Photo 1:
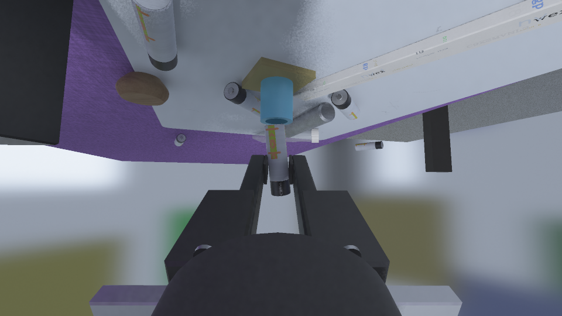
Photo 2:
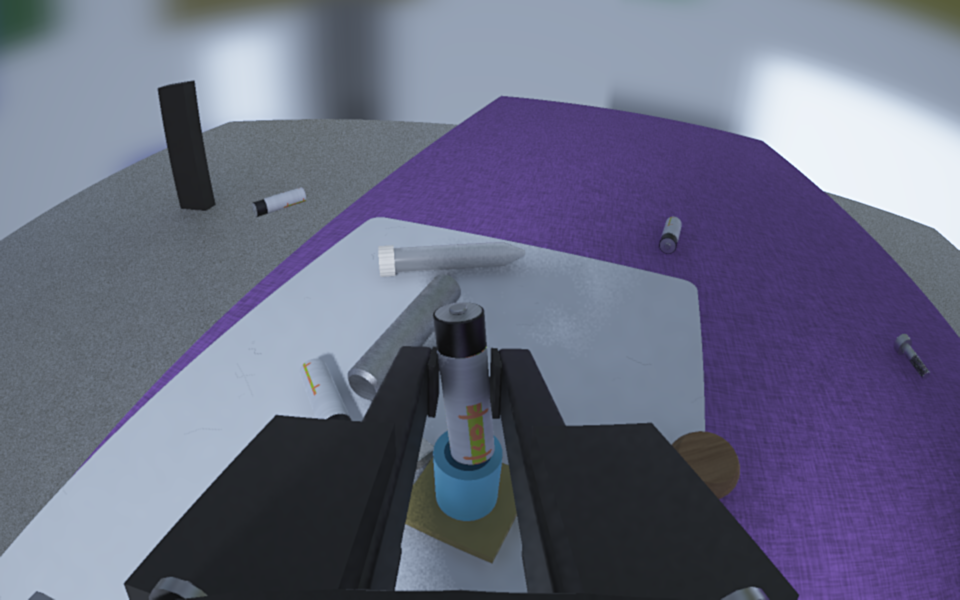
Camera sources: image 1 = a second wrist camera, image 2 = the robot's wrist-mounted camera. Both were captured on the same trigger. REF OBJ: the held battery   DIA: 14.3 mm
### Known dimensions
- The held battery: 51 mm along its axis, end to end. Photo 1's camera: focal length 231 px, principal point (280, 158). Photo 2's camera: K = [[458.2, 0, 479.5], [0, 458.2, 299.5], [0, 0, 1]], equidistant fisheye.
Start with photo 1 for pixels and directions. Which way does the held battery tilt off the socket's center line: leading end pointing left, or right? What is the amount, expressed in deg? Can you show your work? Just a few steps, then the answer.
Leading end at (274, 124)
50 mm back along its center line: (281, 193)
If it were straight, that would be at (273, 196)
The difference has a component of 7.6 px right
At about 1.42 px/mm, that's 7.6 / 1.42 = 5.4 mm
Its back end leans asin(5.4 / 50) = 6° that way, so its leading end points left
Final answer: 6° left

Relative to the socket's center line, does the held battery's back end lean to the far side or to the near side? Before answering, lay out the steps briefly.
If it were straight, the held battery would be seen about 76° from end-on
It's seen about 88° from end-on
Its back end leans 88 - 76 = 12° to the far side, so its leading end points to the near side
Final answer: far side

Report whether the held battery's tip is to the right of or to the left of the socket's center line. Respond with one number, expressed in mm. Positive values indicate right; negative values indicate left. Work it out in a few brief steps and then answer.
Leading end at (274, 124), socket at (276, 121)
Gap along the axis ≈ 2.7 mm
Pushed straight in, it lands at (274, 121)
Its miss has a component of 2.2 px left
Scale that way ≈ 1.41 px/mm
Offset = 2.2 / 1.41 = 1.6 mm
Final answer: -1.6

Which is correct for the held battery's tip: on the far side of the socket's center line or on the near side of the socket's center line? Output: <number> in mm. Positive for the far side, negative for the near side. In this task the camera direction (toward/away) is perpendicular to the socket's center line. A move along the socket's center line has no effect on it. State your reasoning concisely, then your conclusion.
Photo 1: leading end at (274, 124), socket at (276, 121)
Photo 2: leading end at (472, 450), socket at (467, 451)
Let g be the gap along the axis, d the offset away from photo 1's camera, and s the offset to the right in photo 1
s ≈ -1.6 mm
In photo 1 it looks 2.2 mm out along the axis: 0.97 g + 0.25 d = 2.2
In photo 2 it looks 0.4 mm out along the axis: 0.6 g + 0.8 d = 0.4
Solving: g = 2.7 mm, d = -1.5 mm
Final answer: -1.5

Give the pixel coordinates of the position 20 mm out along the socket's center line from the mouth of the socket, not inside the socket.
(276, 149)

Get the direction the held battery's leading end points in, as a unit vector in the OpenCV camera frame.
[-0.10, -0.99, -0.11]

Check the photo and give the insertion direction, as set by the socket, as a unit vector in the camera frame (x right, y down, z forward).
[0.01, -1.00, 0.10]

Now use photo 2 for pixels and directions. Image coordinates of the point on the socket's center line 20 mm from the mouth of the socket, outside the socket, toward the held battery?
(469, 412)

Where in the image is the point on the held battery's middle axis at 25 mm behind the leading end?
(466, 387)

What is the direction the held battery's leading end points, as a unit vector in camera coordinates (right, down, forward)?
[0.07, 0.92, 0.38]

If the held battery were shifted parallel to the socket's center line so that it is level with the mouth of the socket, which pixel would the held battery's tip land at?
(472, 455)

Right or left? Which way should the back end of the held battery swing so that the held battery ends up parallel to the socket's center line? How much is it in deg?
6° right

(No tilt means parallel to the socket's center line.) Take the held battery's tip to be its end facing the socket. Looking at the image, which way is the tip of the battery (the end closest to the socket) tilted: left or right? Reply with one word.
right
